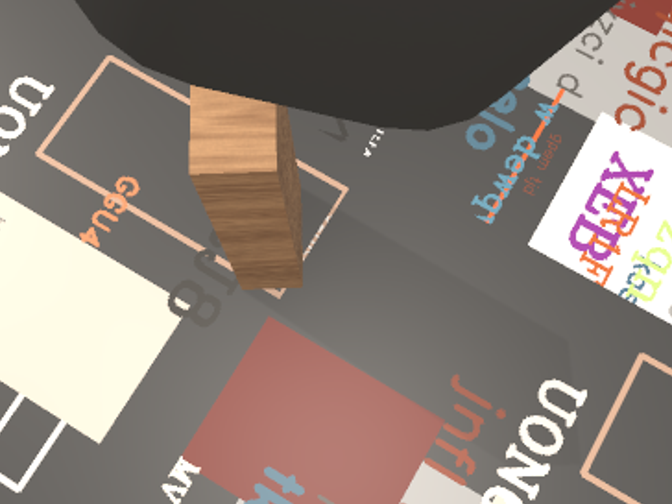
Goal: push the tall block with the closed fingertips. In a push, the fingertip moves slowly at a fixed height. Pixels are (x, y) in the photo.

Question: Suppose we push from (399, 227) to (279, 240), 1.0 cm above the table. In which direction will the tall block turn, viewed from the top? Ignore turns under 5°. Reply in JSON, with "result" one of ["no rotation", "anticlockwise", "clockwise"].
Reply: {"result": "clockwise"}
